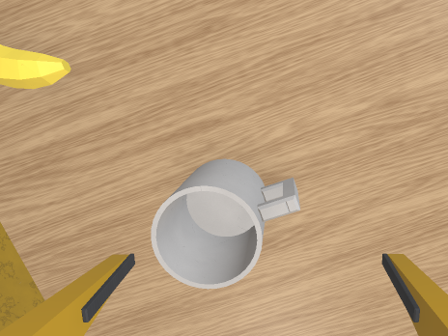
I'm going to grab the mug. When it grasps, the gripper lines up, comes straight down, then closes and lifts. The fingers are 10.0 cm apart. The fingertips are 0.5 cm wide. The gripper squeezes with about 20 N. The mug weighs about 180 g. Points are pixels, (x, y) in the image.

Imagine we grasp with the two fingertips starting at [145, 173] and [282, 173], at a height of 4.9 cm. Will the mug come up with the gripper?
No
